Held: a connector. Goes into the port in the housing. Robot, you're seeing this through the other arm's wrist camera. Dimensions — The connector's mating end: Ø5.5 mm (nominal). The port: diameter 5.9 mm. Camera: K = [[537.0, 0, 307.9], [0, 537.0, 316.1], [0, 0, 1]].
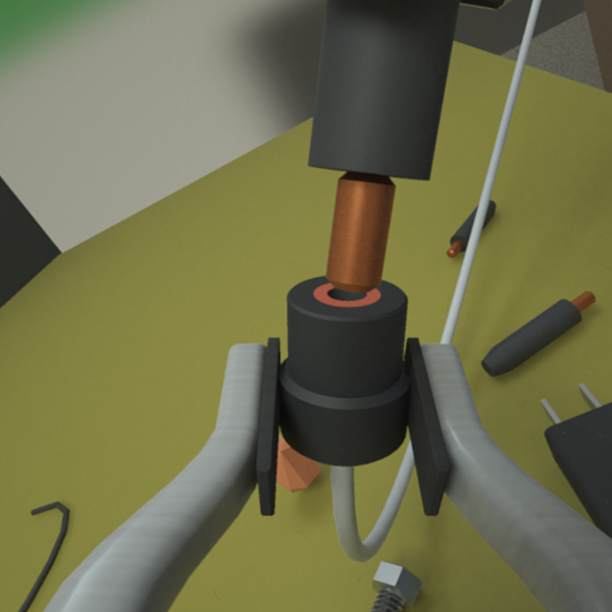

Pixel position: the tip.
[352, 287]

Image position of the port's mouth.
[347, 293]

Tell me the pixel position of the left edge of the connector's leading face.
[332, 285]

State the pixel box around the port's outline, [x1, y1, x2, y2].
[327, 286, 367, 301]

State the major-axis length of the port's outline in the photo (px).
40 px

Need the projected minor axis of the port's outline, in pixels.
15 px

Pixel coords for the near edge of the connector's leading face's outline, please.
[352, 291]

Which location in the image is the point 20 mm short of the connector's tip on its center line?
[382, 70]

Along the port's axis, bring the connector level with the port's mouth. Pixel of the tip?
[348, 375]

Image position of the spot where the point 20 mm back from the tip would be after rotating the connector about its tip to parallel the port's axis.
[359, 64]

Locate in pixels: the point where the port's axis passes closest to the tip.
[349, 226]

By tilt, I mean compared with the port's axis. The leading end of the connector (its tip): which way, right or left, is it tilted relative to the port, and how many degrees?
Left, 6°

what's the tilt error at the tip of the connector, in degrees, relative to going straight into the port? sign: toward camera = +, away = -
+10°

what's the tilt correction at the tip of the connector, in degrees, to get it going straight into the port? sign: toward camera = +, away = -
-10°

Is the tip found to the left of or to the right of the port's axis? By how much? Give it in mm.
right, 0.6 mm

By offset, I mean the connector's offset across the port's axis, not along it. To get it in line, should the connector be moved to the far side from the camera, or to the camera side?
To the far side from the camera, 23.5 mm.

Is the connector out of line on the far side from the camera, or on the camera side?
On the camera side, 23.5 mm.
